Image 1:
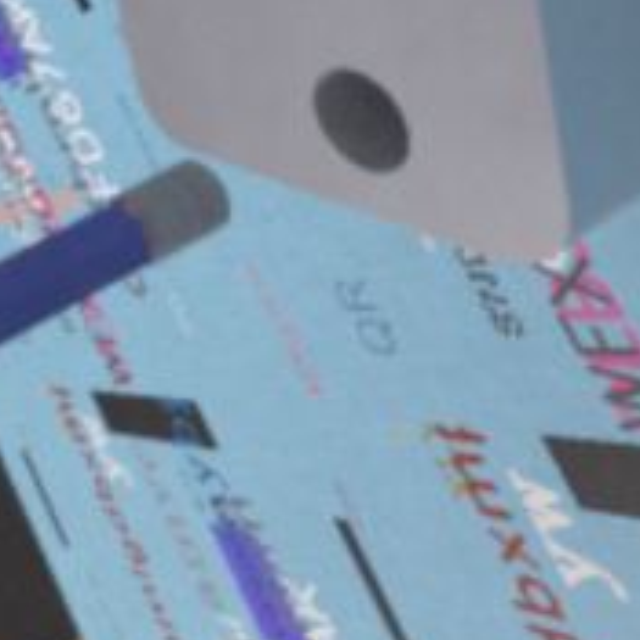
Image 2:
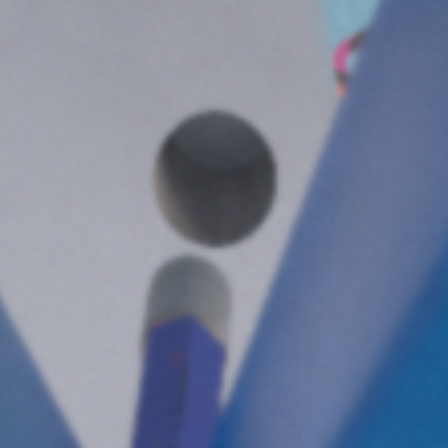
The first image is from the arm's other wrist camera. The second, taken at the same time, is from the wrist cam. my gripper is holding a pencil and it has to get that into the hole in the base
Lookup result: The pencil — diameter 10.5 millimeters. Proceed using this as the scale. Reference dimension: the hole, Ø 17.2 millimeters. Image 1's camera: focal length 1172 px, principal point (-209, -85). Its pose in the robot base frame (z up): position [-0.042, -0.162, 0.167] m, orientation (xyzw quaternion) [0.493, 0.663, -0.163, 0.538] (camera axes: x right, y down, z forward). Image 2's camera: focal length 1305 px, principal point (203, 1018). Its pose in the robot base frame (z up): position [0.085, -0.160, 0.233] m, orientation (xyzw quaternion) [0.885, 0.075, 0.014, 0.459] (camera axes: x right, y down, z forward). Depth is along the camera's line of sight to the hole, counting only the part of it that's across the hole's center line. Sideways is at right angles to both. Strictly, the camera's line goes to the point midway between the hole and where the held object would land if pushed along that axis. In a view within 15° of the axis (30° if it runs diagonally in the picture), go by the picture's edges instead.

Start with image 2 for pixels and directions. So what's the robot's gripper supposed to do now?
It's lined up and straight, so push it straight in.
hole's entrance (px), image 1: (359, 120)
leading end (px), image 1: (207, 191)
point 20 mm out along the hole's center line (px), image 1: (264, 172)
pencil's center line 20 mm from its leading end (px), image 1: (98, 249)
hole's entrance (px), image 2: (215, 182)
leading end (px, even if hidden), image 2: (190, 295)
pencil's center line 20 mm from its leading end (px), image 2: (180, 381)
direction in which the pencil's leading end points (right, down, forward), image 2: [0.05, -0.81, 0.58]
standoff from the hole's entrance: 30.8 mm
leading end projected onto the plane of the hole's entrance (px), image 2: (201, 184)
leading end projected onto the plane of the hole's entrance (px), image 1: (358, 109)
